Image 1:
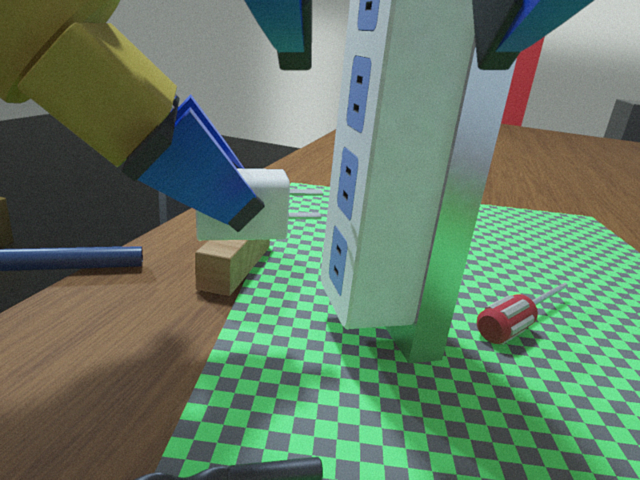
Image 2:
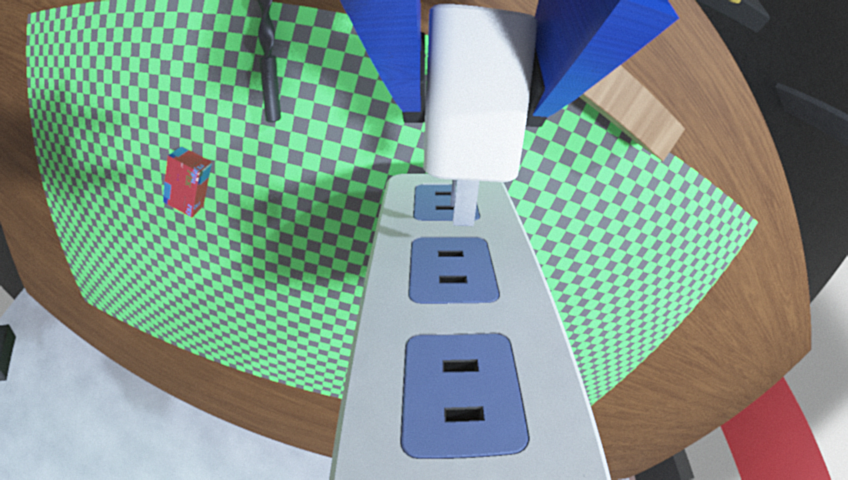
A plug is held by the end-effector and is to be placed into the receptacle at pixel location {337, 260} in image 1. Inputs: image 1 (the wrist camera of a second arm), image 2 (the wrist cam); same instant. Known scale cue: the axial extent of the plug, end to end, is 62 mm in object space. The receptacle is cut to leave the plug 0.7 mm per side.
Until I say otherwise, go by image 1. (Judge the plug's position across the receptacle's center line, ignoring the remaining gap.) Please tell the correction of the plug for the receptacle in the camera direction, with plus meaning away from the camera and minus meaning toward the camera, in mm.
+9.3 mm
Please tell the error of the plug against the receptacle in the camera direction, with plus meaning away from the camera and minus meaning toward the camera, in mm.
-9.3 mm
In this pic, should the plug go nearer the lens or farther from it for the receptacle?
Farther
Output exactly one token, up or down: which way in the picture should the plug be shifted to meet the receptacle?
down
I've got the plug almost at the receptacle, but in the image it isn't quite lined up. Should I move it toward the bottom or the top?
bottom
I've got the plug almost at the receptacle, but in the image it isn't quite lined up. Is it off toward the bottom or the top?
top
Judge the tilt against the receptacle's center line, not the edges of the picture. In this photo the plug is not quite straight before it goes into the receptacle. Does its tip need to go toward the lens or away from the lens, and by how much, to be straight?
Away from the lens, 3°
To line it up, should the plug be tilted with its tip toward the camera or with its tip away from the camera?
Tilt it 3° with its tip away from the camera.
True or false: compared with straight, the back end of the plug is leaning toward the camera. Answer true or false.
false
